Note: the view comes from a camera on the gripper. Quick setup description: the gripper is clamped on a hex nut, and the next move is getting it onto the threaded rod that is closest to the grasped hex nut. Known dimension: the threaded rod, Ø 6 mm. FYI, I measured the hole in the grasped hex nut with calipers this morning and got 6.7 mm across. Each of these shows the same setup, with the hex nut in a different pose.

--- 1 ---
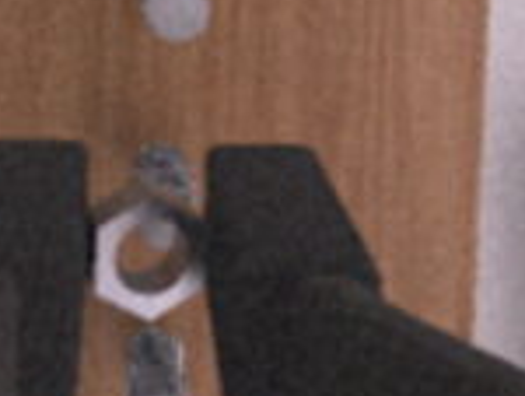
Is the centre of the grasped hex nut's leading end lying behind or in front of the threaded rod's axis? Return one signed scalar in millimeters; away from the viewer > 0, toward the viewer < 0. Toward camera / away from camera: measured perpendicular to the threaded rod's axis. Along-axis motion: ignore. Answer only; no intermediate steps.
-0.4
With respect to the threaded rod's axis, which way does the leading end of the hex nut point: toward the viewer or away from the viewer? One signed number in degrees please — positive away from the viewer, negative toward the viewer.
-6
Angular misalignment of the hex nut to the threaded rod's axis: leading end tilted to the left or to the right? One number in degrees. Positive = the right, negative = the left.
-13
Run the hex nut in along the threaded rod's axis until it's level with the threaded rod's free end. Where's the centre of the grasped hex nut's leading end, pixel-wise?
(137, 217)

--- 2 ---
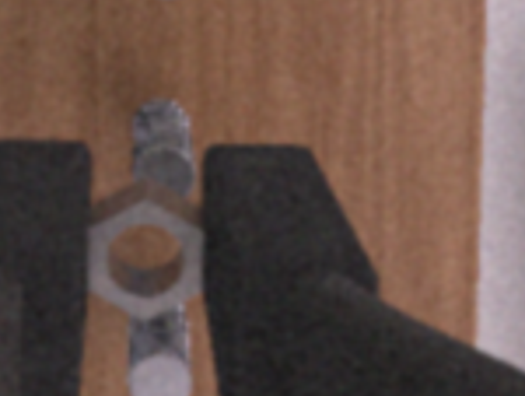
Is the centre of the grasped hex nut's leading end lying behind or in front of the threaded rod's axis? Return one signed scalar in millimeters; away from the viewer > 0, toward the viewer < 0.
3.9
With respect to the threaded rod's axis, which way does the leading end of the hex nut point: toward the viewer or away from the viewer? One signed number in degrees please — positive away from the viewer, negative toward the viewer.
-6
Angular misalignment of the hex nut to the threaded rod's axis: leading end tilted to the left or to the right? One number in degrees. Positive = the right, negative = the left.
1
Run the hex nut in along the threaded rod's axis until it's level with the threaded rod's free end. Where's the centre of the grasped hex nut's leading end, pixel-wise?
(145, 219)

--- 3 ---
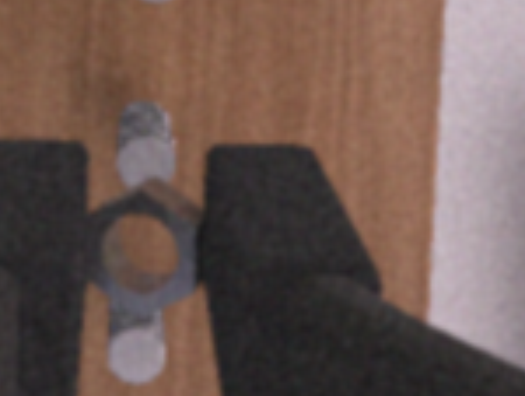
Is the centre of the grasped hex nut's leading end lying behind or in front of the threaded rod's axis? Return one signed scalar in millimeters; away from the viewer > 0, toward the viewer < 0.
1.9
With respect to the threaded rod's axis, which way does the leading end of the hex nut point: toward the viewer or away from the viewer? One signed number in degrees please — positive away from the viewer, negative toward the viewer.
1
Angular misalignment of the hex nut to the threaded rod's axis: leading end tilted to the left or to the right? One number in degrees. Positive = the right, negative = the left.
17
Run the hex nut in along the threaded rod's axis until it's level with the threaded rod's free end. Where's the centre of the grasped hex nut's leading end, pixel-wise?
(152, 183)
